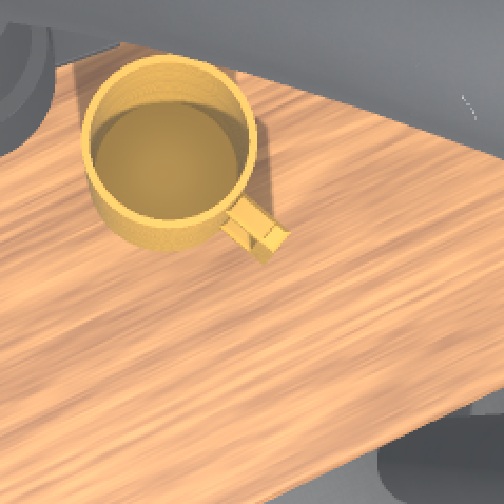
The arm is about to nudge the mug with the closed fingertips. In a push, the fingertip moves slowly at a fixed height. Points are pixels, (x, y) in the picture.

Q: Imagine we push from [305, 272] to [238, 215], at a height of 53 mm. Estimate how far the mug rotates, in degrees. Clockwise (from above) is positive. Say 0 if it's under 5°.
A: 0
